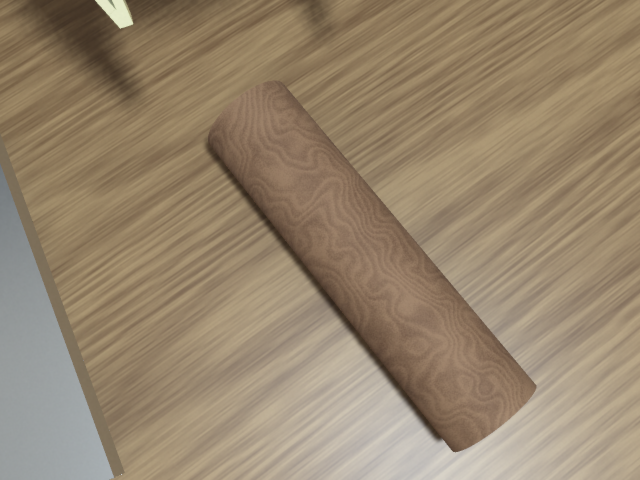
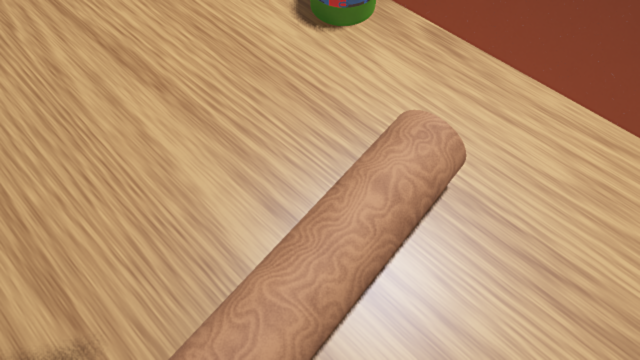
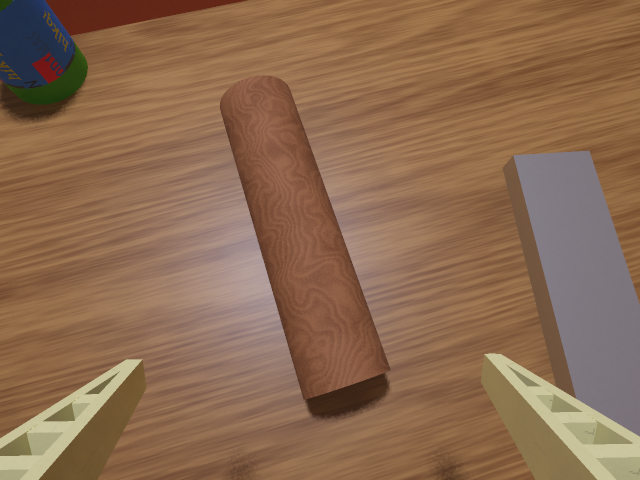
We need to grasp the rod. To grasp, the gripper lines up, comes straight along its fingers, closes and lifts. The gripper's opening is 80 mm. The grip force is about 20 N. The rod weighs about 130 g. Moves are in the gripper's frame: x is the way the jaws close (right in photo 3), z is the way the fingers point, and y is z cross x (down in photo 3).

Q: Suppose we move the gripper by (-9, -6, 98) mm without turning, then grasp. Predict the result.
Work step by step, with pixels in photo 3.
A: Open fingertips: (206, 237) and (380, 235)
Their height above the table: 38 mm
Way in: clear.
The fingers overlap it by 6 mm from their tips.
They meet a corner or a slope.
That's too steep for friction to hold.
Answer: It slips out of the fingers as they lift.

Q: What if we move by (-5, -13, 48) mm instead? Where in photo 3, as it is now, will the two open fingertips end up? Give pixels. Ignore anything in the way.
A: (180, 257) and (414, 254)

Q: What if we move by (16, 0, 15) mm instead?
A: (227, 340) and (520, 336)
